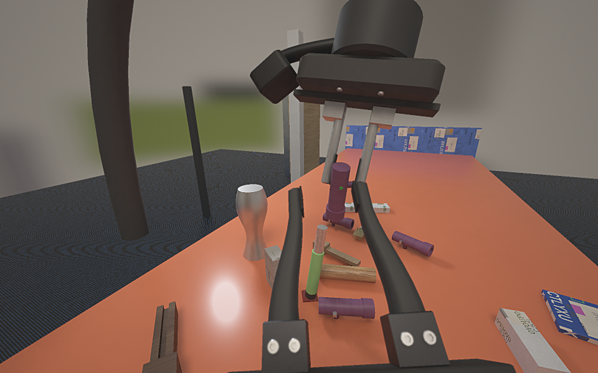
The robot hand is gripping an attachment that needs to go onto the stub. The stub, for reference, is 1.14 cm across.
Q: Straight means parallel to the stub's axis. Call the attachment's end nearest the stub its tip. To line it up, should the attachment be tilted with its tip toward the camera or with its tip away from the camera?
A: Tilt it 17° with its tip toward the camera.

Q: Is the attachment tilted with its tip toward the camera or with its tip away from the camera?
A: It's tilted 17° with its tip away from the camera.

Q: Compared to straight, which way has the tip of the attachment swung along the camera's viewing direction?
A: Away from the camera

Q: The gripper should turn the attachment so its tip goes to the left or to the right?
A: So the tip goes to the left.

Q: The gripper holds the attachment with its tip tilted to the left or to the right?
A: The tip is tilted to the right.

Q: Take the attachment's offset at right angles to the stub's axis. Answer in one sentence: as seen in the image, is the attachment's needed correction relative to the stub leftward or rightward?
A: Its needed correction is leftward.

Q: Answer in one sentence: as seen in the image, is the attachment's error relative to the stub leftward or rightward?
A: Its error is rightward.
